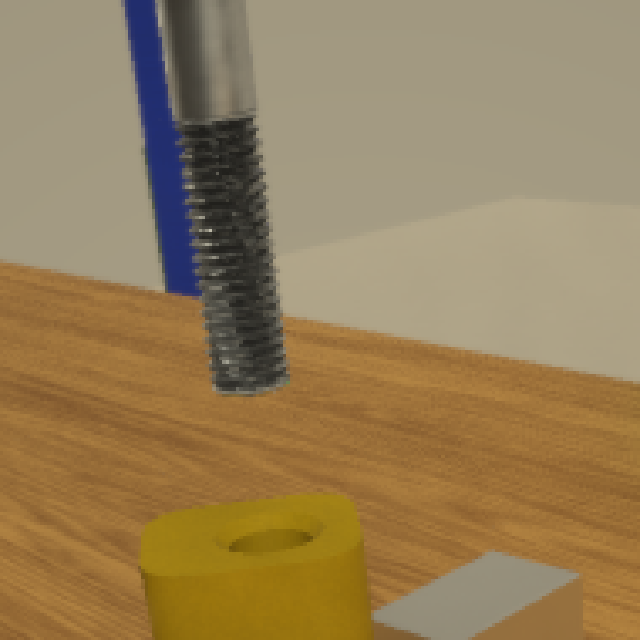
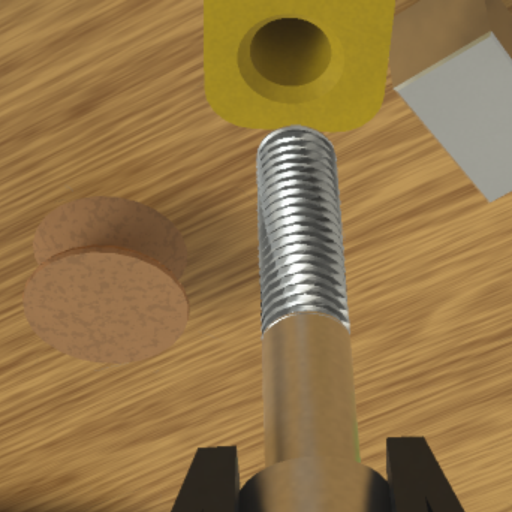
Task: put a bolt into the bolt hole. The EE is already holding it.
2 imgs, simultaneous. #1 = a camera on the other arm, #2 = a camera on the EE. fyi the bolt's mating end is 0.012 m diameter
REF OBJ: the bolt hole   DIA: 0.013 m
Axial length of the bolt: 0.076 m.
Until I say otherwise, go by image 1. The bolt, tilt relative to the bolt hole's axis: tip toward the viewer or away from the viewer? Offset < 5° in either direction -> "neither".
neither
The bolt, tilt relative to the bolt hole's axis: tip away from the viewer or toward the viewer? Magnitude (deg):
0°
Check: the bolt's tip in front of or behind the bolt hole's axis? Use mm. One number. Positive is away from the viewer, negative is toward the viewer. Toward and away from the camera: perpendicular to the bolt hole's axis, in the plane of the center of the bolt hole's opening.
0.0
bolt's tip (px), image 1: x=251, y=387
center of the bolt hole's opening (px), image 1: x=269, y=532
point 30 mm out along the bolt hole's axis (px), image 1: x=242, y=338
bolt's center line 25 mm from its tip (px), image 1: x=228, y=211
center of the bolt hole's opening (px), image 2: x=291, y=60
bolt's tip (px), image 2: x=296, y=154
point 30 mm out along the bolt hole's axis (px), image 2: x=297, y=185
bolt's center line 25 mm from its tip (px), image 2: x=302, y=273
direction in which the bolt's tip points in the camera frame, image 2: [-0.12, -0.78, 0.61]
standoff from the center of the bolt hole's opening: 22.8 mm
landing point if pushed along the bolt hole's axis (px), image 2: x=291, y=62
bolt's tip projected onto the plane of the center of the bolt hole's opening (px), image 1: x=271, y=531
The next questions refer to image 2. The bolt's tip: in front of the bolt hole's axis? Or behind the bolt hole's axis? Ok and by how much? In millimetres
behind, 0.3 mm
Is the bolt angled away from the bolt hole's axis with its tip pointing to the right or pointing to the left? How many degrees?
0°
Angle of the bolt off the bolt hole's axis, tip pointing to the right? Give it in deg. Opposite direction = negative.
0
